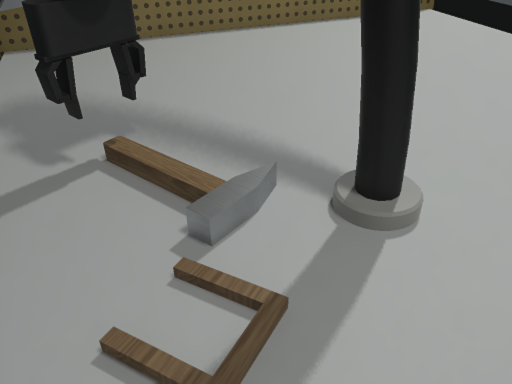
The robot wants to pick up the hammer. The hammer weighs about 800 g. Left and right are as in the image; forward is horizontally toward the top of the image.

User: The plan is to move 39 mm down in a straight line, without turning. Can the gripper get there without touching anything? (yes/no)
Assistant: yes
